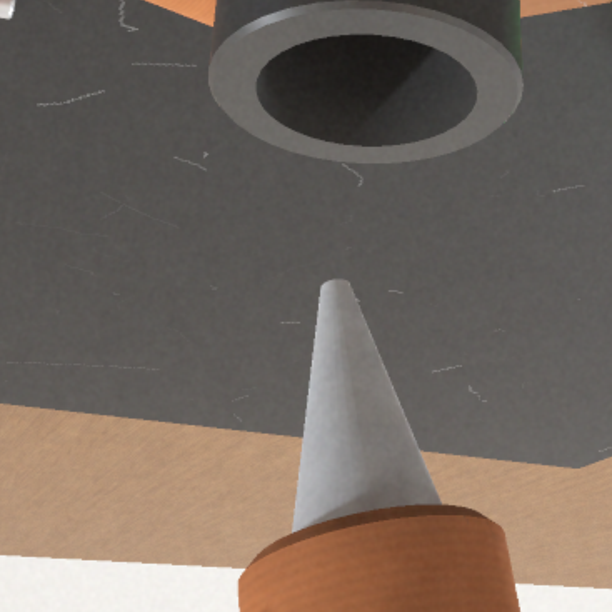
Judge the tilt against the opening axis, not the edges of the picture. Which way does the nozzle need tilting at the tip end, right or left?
Right
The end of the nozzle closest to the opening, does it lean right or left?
It leans left.
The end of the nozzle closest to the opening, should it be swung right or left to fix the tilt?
It should be swung right.
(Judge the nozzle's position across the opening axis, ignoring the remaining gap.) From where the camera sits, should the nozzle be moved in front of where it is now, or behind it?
in front
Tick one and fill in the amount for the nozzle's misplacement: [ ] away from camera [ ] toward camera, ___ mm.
Away from camera, 7.3 mm
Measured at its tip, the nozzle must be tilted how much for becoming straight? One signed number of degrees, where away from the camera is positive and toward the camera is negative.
-6.3°
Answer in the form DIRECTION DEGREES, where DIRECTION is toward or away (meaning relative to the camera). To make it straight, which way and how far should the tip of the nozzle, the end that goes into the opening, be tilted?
toward 6.3
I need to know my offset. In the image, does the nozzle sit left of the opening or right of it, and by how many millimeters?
Left of it, 1.8 mm
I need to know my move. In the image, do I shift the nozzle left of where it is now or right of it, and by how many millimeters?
Right of it, 1.8 mm
